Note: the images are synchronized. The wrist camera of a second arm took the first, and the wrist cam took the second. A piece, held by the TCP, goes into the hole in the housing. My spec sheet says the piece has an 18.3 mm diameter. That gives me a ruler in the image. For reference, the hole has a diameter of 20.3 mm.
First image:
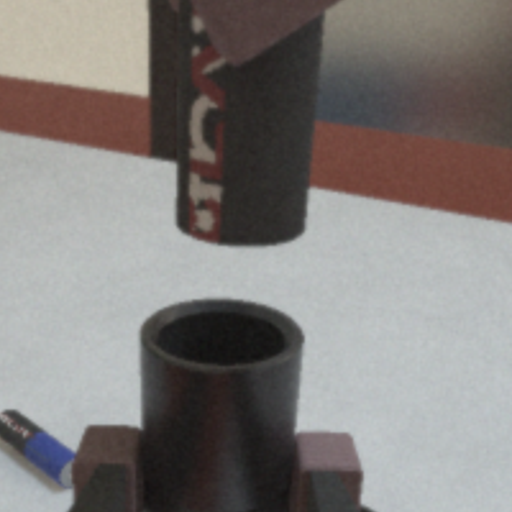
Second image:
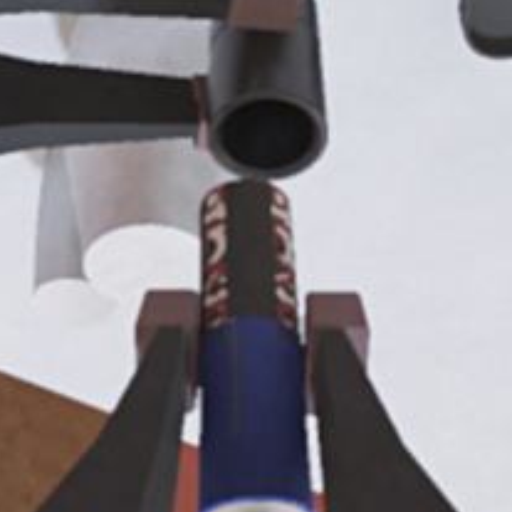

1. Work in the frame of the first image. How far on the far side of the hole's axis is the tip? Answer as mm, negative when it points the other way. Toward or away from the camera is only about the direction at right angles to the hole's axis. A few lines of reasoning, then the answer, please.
The first image: tip at (240, 227), hole at (221, 331)
The second image: tip at (245, 208), hole at (267, 140)
Let g be the gap along the axis, d the offset away from the first image's camera, and s the offset to the right in the first image
s ≈ 2.2 mm
In the first image it looks 14.6 mm out along the axis: 0.9 g + 0.44 d = 14.6
In the second image it looks -4.8 mm across the axis (right is positive): 0.96 d - 0.28 s = -4.8
Solving: g = 18.4 mm, d = -4.4 mm
=> -4.4
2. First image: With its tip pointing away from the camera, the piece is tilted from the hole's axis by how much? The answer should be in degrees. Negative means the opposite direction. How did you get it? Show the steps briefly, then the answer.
Tip at (240, 227)
10 mm back along its center line: (244, 154)
If it were straight, that would be at (243, 155)
The difference has a component of 0.5 px further from the camera
At about 2.05 px/mm, that's 0.5 / 2.05 = 0.2 mm
Its back end leans asin(0.2 / 10) = 1° that way, so its tip points nearer to the camera
=> -1
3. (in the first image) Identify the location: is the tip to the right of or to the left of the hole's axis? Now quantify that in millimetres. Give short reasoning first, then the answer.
Tip at (240, 227), hole at (221, 331)
Gap along the axis ≈ 18.3 mm
Pushed straight in, it lands at (235, 344)
Its miss has a component of 14.2 px to the right
Scale that way ≈ 6.47 px/mm
Offset = 14.2 / 6.47 = 2.2 mm
=> 2.2 mm right
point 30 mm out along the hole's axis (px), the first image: (228, 133)
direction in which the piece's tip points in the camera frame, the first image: [-0.03, 0.84, 0.54]
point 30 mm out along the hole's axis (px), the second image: (270, 250)
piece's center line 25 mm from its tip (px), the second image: (249, 311)
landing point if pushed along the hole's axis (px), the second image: (244, 144)
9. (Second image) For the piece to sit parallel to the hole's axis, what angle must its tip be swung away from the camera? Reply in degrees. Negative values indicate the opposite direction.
1
